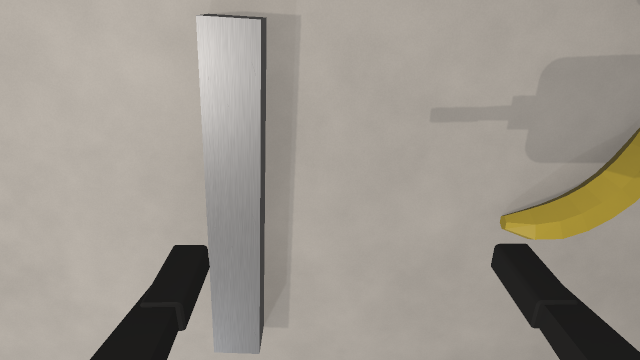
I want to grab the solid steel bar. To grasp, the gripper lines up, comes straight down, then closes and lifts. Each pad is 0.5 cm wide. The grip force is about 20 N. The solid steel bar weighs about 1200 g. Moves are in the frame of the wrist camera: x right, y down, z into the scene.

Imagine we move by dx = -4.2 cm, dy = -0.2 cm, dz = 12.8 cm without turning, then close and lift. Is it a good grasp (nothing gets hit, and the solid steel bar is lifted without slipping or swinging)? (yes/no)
yes
